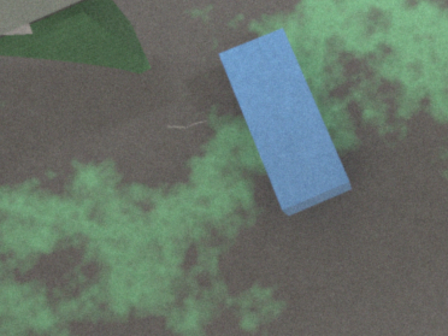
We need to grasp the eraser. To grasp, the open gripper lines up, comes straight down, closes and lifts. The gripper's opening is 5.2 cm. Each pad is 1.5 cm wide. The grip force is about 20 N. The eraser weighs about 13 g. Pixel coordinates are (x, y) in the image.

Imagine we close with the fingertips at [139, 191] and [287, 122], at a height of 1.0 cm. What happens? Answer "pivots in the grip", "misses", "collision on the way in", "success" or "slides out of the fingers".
collision on the way in
